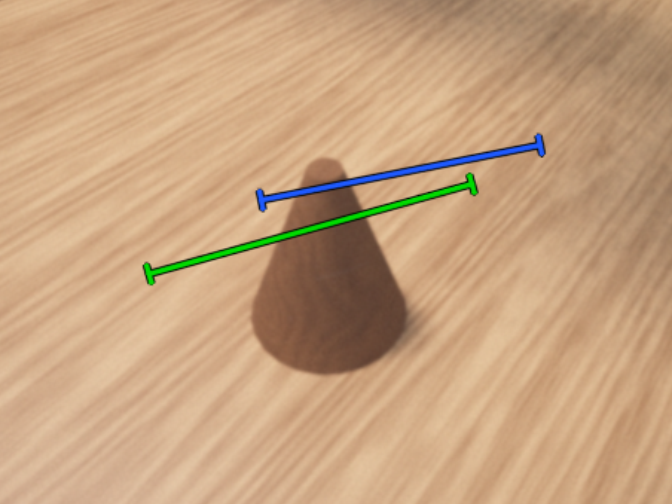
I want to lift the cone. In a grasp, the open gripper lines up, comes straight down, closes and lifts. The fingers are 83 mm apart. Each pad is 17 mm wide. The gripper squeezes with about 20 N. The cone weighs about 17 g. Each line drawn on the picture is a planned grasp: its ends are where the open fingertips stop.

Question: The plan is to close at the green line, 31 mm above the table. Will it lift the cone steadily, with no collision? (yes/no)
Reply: yes
